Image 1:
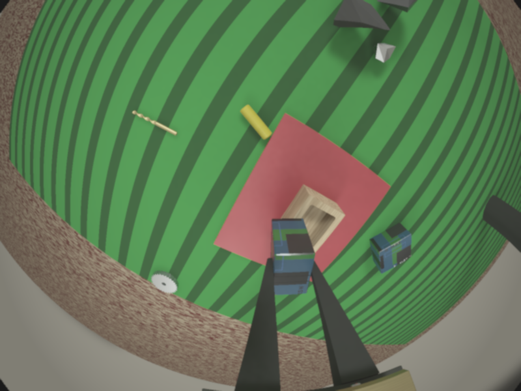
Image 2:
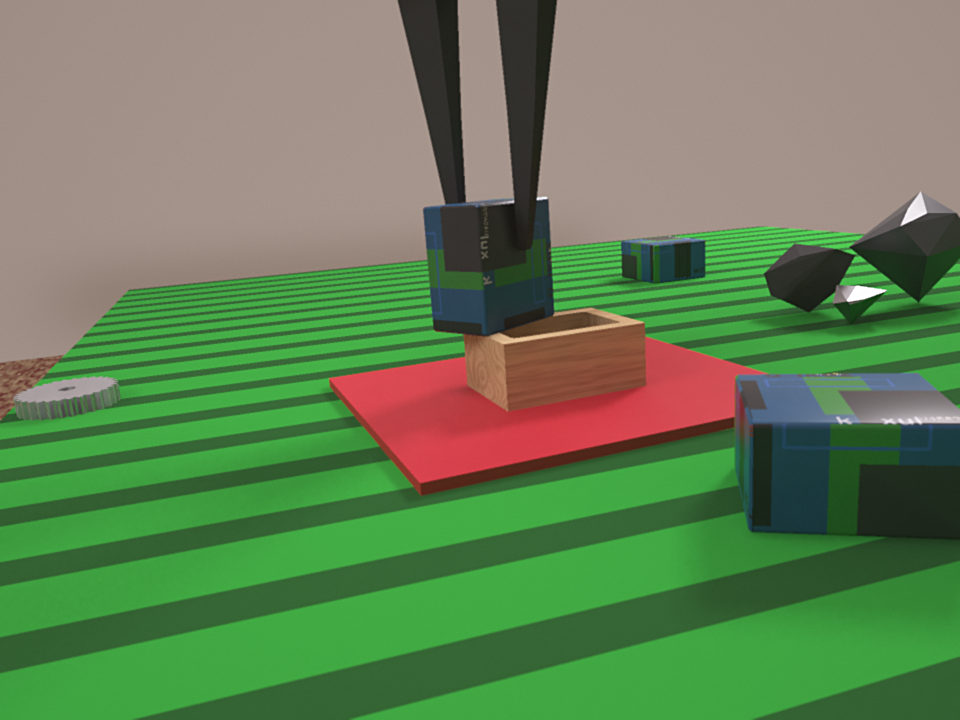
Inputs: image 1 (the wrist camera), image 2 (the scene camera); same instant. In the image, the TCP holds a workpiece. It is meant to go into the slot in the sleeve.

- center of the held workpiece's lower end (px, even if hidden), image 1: x=286, y=238
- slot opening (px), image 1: x=309, y=230
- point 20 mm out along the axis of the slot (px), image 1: x=314, y=242
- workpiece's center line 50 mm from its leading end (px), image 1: x=291, y=273
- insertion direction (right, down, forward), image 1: [-0.01, -0.41, 0.91]
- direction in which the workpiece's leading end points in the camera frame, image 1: [0.00, -0.41, 0.91]
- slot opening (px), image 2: x=551, y=324
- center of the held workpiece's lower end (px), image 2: x=495, y=323
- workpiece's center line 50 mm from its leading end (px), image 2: x=487, y=211
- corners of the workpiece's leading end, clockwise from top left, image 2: x=434, y=331, x=502, y=312, x=553, y=315, x=486, y=336
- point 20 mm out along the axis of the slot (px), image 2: x=549, y=279
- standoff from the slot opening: 0.3 mm
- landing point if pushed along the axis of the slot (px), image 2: x=495, y=324
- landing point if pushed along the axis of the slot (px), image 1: x=286, y=238
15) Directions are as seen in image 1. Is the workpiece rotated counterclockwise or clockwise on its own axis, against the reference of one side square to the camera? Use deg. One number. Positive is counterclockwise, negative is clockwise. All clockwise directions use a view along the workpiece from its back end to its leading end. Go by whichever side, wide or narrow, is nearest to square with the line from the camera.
-12
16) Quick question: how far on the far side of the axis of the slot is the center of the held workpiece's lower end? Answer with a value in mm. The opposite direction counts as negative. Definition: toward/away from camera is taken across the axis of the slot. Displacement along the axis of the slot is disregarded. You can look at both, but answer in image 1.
1.1
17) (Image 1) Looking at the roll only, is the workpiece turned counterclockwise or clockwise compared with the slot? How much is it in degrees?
counterclockwise, 29°
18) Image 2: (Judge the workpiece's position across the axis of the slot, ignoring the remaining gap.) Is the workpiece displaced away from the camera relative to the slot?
Yes
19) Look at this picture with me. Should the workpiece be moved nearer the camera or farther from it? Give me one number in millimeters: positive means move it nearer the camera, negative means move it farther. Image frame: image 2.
+7.6 mm
